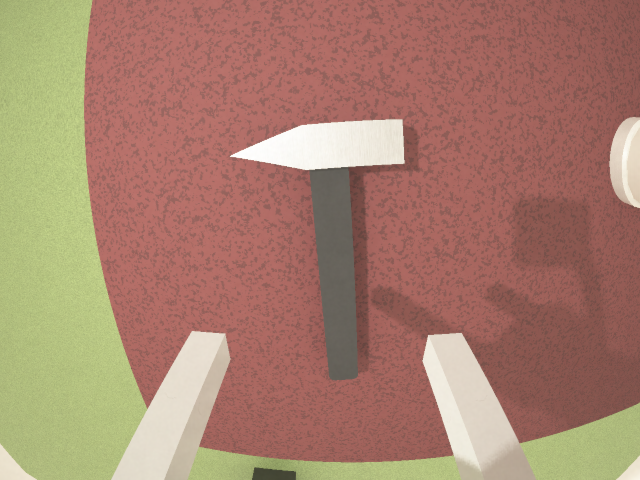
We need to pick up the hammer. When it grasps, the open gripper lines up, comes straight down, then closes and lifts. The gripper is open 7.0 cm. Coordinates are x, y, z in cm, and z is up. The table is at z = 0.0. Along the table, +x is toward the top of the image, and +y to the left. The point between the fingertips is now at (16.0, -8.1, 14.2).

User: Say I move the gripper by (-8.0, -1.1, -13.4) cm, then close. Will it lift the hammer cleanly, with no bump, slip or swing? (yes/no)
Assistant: no

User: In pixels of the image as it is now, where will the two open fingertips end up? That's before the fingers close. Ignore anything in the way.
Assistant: (298, 320) and (382, 320)

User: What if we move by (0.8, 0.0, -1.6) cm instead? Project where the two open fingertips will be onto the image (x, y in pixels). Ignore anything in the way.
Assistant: (236, 304) and (418, 305)

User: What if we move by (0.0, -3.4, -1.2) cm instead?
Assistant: (325, 330) and (494, 323)

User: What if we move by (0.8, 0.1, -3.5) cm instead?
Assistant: (244, 281) and (403, 282)

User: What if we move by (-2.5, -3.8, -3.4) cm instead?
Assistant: (332, 344) and (469, 338)

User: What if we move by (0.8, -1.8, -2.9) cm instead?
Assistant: (286, 288) and (450, 286)

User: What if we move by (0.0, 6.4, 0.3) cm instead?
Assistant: (88, 331) and (243, 351)

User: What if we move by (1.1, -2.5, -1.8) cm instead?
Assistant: (300, 297) and (475, 294)

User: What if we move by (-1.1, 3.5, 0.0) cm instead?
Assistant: (153, 357) and (327, 371)
